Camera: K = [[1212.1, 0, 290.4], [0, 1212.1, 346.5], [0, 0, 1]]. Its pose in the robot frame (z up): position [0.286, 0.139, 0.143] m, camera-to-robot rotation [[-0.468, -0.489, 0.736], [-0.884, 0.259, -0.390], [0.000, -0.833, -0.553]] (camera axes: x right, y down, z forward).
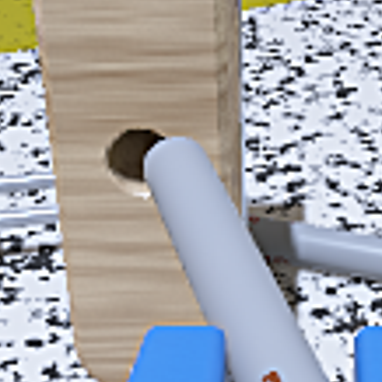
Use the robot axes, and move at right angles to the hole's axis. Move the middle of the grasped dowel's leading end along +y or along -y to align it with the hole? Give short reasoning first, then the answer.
Move right ≈ -4.9 mm, along [-0.45, -0.86, -0.25]
Move farther from the camera ≈ 8.1 mm, along [0.12, 0.22, -0.97]
y: -4.9 × -0.86 + 8.1 × 0.22 = 6.0 mm
=> +y
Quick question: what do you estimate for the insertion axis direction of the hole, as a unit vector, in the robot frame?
[0.88, -0.47, 0.00]
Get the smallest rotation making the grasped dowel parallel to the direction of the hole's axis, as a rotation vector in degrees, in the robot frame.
[1, 1, -17]
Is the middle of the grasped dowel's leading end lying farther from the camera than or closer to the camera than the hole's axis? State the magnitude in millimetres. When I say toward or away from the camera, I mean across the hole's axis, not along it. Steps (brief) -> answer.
Leading end at x=174, y=163, hole at x=142, y=162
Gap along the axis ≈ 14.6 mm
Pushed straight in, it lands at x=181, y=125
Its miss has a component of 45.3 px closer to the camera
Scale that way ≈ 5.59 px/mm
Offset = 45.3 / 5.59 = 8.1 mm
=> 8.1 mm closer
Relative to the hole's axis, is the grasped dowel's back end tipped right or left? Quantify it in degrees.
17 deg right
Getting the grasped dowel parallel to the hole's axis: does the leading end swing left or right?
Right
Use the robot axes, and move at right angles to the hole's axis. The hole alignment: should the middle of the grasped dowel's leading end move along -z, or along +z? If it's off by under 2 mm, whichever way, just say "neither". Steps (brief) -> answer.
Move right ≈ -4.9 mm, along [-0.45, -0.86, -0.25]
Move farther from the camera ≈ 8.1 mm, along [0.12, 0.22, -0.97]
z: -4.9 × -0.25 + 8.1 × -0.97 = -6.6 mm
=> -z
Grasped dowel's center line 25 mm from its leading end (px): x=212, y=243
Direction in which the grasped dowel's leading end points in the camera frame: [-0.29, -0.55, 0.78]
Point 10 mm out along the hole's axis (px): x=135, y=189
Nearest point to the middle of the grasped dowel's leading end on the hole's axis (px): x=132, y=202
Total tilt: 17 deg
